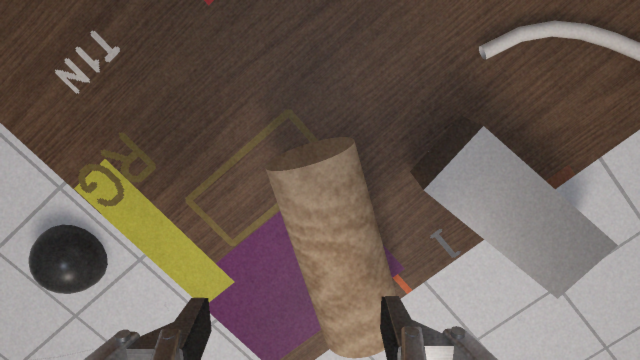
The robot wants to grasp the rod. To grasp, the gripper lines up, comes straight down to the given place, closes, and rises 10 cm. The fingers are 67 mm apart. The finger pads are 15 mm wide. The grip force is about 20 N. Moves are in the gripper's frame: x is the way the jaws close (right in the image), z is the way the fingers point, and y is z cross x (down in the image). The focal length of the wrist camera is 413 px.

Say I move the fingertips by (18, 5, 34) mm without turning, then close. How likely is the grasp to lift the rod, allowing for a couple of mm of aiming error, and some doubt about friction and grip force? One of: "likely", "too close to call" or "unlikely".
likely

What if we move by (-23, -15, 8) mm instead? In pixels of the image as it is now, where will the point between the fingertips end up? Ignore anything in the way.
(238, 271)

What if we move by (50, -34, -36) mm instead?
(459, 286)

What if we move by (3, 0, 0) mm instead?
(302, 313)

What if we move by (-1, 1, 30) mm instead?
(297, 276)
